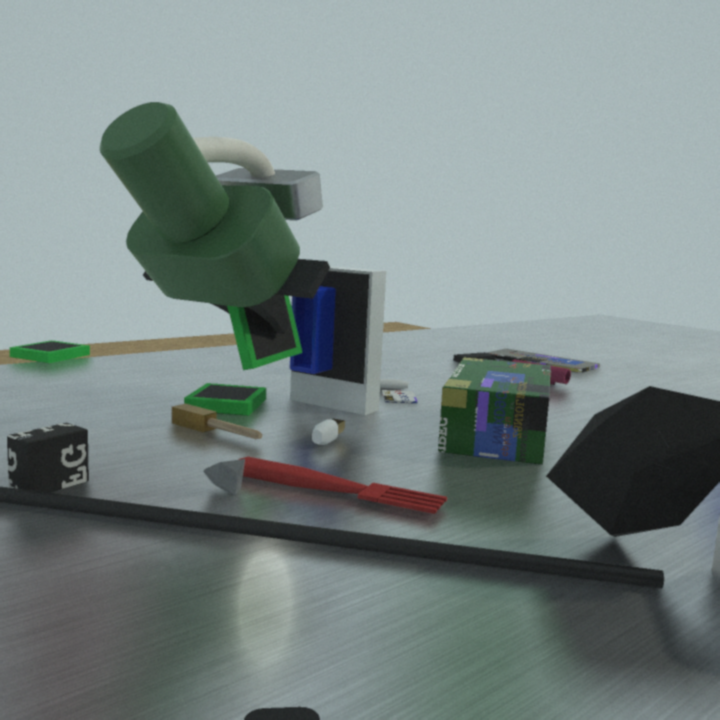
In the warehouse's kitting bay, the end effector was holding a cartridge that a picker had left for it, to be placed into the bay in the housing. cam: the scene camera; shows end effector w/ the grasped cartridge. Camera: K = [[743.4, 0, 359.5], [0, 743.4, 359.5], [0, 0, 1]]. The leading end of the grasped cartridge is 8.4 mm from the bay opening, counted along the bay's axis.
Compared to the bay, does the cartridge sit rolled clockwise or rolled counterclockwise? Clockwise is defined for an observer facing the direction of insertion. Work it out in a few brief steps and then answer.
Across its leading end, its midline runs from [282, 288] to [297, 352]
Matched to the bay, that would run from [289, 288] to [291, 352]
So it's rolled about 15° counterclockwise
So: counterclockwise
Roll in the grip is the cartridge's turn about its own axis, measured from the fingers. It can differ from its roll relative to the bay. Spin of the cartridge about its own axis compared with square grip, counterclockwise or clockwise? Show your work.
Across its leading end, its midline runs from [282, 288] to [297, 352]
Square in the fingers, that would run from [289, 288] to [290, 352]
So it's rolled about 15° counterclockwise
So: counterclockwise
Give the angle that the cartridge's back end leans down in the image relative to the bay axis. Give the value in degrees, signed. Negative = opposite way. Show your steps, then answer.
Leading end at [290, 320]
30 mm back along its center line: [259, 328]
If it were straight, that would be at [261, 324]
The difference has a component of 3.9 px down in the image
At about 1.6 px/mm, that's 3.9 / 1.6 = 2.4 mm
Its back end leans asin(2.4 / 30) = 5° that way, so its leading end points up in the image
So: 5
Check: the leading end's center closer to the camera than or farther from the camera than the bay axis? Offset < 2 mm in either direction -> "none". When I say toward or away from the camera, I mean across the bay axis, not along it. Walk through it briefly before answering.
Leading end at [290, 320], bay at [303, 330]
Gap along the axis ≈ 8.4 mm
Pushed straight in, it lands at [297, 319]
Its miss has a component of 3.5 px farther from the camera
Scale that way ≈ 1.2 px/mm
Offset = 3.5 / 1.2 = 2.9 mm
So: farther
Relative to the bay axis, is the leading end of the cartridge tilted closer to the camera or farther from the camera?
closer
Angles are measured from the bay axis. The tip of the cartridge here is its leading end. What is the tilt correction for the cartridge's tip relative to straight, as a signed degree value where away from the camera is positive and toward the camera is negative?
+3°
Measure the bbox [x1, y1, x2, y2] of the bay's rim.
[293, 292, 313, 368]
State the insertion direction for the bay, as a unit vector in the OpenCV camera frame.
[0.53, -0.13, 0.84]
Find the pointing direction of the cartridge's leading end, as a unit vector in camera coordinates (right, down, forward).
[0.56, -0.22, 0.80]
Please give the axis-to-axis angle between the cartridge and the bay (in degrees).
6°
